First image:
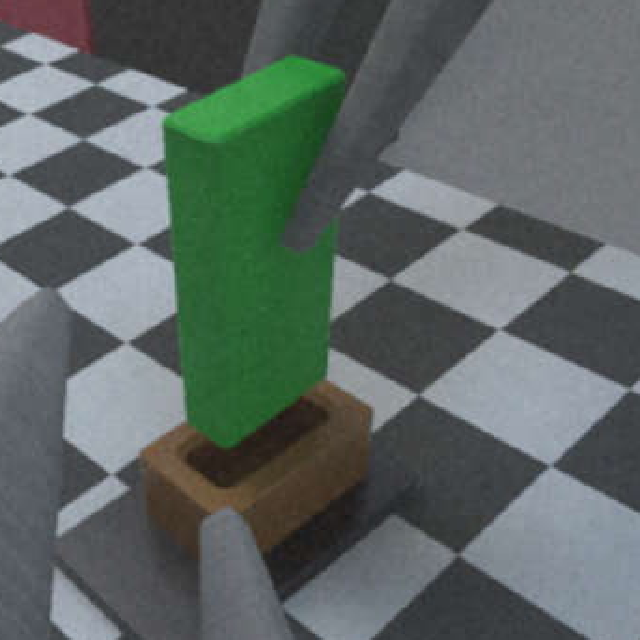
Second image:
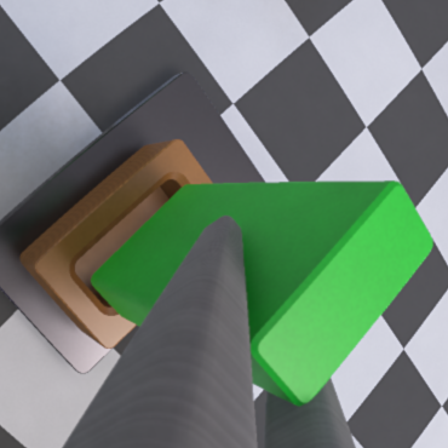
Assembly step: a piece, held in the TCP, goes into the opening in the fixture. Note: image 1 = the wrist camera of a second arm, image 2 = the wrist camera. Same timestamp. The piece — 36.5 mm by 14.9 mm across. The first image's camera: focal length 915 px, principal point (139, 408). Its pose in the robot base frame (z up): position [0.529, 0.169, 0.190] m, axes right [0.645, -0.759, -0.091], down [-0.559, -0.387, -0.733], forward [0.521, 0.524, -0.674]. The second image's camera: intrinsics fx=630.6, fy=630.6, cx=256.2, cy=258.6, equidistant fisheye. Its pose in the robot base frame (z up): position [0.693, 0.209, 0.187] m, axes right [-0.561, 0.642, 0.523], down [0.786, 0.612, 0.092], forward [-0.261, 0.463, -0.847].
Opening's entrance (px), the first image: (257, 430)
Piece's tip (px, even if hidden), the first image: (257, 399)
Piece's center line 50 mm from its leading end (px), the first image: (256, 219)
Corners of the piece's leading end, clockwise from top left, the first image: (186, 422), (285, 353), (326, 376), (226, 449)
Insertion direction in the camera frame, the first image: [0.09, 0.73, 0.67]
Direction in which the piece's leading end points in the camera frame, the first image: [0.09, 0.73, 0.67]
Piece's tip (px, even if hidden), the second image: (156, 250)
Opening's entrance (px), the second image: (143, 242)
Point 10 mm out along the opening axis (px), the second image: (157, 245)
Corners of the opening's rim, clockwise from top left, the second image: (72, 267), (175, 174), (209, 220), (111, 313)
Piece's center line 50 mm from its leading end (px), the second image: (260, 271)
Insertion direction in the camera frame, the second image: [-0.52, -0.09, 0.85]
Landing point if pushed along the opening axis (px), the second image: (142, 247)
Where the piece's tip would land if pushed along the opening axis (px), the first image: (258, 427)
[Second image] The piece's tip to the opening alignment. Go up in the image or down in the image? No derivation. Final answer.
Up
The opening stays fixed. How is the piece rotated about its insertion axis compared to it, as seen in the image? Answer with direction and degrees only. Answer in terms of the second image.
counterclockwise 2 degrees
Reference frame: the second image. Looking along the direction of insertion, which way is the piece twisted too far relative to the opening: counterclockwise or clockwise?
counterclockwise
